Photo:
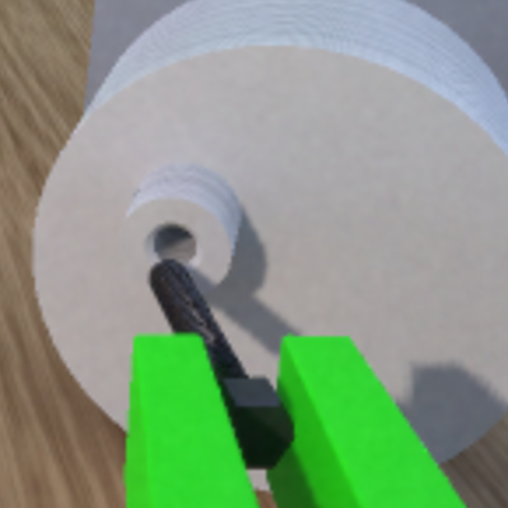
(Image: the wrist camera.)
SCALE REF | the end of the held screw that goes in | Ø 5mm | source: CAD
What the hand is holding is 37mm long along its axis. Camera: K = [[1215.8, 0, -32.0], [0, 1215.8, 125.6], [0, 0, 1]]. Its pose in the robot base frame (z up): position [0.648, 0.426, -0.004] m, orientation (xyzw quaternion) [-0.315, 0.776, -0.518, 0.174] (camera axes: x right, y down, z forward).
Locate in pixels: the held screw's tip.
(166, 276)
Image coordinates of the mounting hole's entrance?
(173, 249)
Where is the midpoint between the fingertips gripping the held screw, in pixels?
(234, 410)
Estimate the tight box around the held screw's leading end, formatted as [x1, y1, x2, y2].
[148, 258, 185, 293]
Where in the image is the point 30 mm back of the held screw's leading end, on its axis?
(234, 399)
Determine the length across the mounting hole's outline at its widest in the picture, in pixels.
45 px
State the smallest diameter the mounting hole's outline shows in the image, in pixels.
38 px
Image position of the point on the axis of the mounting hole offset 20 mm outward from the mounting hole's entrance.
(146, 329)
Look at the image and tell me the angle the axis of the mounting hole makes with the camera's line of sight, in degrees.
29 degrees
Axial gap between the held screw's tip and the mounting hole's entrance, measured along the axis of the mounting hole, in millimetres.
3.9 mm
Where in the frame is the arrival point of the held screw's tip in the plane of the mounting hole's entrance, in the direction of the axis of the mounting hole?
(171, 261)
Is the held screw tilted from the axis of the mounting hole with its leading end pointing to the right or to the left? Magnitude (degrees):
Left, 20 degrees
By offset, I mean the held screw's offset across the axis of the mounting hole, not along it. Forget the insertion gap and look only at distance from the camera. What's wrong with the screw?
Too far from the camera.
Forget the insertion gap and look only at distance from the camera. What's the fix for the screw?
Move it toward the camera.
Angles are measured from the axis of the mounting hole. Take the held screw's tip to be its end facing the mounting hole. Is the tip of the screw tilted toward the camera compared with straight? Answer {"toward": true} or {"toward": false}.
{"toward": false}
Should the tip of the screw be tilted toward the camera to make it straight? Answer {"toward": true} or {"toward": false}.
{"toward": true}
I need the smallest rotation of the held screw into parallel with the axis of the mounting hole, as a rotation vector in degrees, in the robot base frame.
[-6, -3, -22]
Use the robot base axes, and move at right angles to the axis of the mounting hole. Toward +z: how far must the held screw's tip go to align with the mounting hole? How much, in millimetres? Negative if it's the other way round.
1.9
